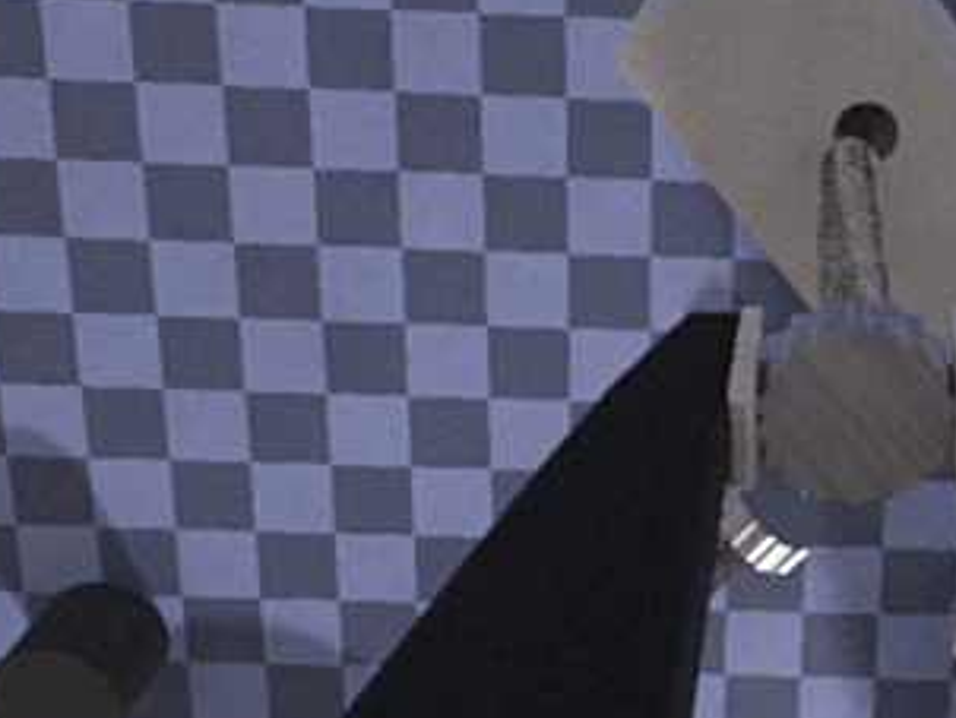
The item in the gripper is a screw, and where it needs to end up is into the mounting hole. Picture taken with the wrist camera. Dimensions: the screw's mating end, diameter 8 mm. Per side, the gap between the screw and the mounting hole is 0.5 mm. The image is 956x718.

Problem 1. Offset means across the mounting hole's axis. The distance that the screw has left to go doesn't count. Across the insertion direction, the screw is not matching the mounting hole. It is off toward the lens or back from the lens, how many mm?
Back from the lens, 4 mm.
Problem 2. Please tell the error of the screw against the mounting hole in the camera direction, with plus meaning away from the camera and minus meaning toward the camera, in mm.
+4 mm
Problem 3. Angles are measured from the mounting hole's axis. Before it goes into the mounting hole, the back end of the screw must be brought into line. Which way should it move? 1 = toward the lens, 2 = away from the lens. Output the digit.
1
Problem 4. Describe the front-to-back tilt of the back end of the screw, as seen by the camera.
Leaning away from the camera
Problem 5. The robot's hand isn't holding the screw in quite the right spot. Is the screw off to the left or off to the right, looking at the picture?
It's off to the left.
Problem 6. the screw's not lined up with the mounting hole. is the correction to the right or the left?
to the right
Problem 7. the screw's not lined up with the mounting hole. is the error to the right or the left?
to the left
